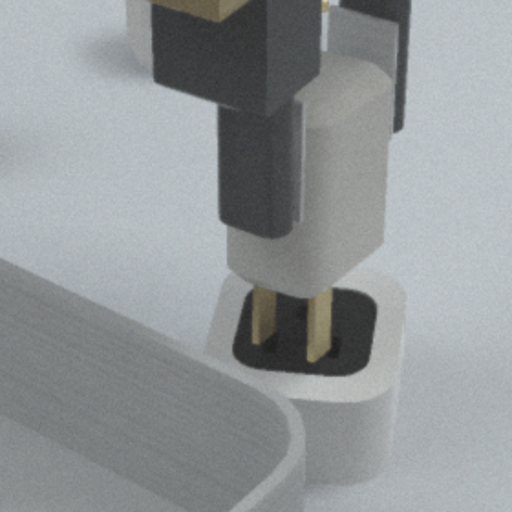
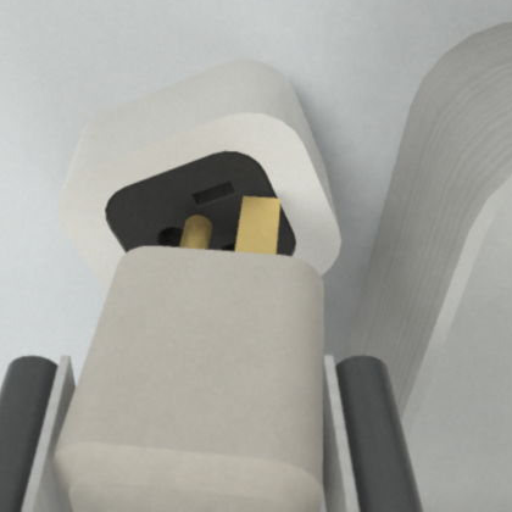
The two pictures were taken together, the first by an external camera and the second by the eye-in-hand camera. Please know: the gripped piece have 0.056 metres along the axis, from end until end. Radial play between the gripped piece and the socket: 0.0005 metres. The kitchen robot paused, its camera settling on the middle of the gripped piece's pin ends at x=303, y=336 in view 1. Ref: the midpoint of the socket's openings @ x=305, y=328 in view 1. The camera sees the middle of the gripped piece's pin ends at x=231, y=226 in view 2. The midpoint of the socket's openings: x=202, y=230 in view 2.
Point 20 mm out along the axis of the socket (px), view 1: x=307, y=247
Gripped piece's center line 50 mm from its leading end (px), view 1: x=310, y=105
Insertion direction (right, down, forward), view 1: [-0.01, 0.78, 0.62]
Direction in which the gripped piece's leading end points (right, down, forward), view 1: [-0.02, 0.85, 0.52]
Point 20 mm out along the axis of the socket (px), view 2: x=198, y=305
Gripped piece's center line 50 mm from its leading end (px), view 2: x=189, y=484
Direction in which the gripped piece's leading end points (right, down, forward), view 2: [0.11, -0.63, 0.77]
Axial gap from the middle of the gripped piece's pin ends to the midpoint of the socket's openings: 2.3 mm
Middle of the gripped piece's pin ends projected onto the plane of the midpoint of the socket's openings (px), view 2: x=231, y=218
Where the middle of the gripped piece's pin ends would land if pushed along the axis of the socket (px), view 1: x=303, y=345

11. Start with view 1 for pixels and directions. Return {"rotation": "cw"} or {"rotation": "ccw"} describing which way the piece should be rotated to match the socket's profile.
{"rotation": "ccw"}

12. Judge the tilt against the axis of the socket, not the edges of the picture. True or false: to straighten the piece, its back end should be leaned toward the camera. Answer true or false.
true

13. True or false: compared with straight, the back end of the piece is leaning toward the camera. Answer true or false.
false

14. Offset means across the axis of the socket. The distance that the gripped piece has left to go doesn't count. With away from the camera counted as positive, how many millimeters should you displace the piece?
6.0 mm

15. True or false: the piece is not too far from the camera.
True

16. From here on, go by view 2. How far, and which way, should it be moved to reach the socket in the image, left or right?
5.3 mm left

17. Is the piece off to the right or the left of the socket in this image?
The right
